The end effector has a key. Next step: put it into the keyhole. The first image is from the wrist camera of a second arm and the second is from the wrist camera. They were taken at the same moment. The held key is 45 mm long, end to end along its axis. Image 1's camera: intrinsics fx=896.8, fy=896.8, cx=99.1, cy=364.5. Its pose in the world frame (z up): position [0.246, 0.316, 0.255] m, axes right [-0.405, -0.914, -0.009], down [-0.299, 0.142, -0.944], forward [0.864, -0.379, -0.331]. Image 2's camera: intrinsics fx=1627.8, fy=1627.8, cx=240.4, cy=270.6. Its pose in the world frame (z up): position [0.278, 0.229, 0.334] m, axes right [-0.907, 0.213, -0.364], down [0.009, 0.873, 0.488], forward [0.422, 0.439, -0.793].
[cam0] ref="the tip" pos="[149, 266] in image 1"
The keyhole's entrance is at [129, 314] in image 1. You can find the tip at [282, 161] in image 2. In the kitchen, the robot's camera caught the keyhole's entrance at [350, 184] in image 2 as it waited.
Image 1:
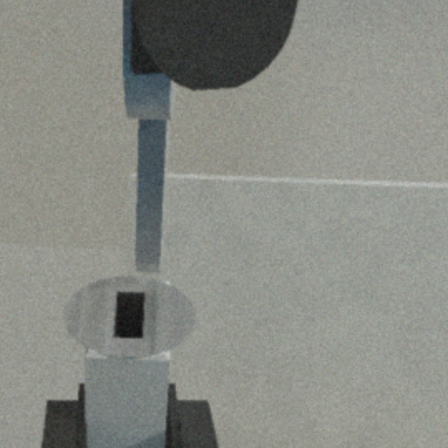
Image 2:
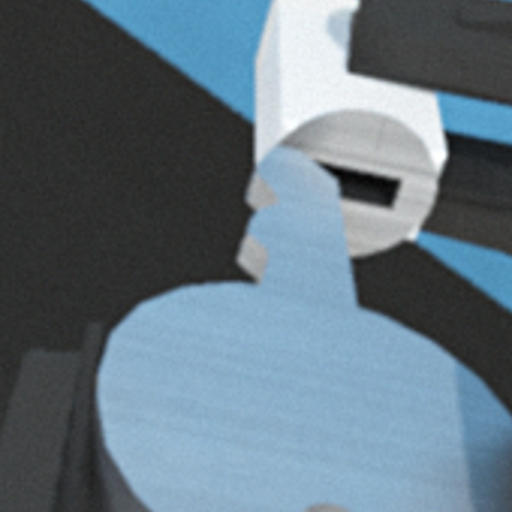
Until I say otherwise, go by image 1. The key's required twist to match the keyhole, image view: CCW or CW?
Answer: CCW

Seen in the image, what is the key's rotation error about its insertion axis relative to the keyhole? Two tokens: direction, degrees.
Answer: clockwise 3

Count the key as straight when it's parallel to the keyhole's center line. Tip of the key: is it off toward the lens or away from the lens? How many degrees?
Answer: Away from the lens, 3°

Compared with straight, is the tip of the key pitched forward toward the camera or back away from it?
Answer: The tip is pitched back away from the camera.

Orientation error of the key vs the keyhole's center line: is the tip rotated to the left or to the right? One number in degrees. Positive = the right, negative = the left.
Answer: 0

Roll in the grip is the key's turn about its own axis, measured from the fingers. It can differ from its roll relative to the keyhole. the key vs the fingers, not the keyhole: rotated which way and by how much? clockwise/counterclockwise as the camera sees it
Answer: clockwise, 16°

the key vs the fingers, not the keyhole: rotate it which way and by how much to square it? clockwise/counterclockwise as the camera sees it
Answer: counterclockwise, 16°

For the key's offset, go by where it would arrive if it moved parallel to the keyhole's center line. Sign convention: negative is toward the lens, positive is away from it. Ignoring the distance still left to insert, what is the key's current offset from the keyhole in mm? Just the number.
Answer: 6

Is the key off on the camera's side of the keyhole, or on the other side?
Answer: the other side
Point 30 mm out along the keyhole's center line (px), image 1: [135, 4]
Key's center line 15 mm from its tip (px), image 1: [154, 133]
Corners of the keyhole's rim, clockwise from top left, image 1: [116, 291], [145, 292], [143, 339], [112, 338]
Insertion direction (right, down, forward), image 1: [0.01, 0.76, 0.65]
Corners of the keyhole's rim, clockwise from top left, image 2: [306, 157], [403, 178], [392, 209], [296, 189]
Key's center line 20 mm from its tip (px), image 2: [300, 329]
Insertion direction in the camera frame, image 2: [0.01, -0.58, 0.82]
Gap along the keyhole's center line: 2 mm
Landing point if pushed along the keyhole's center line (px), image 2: [282, 148]
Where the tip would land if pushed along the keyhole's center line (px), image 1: [149, 281]
